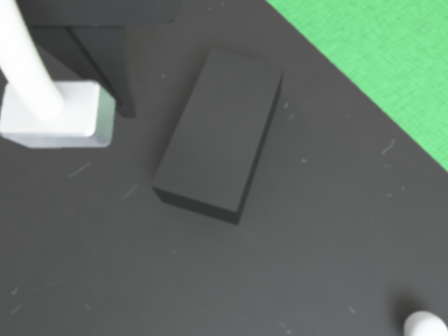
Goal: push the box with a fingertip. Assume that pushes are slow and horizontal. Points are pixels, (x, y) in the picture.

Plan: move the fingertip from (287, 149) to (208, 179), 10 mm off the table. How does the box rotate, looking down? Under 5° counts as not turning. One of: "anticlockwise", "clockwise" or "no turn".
clockwise
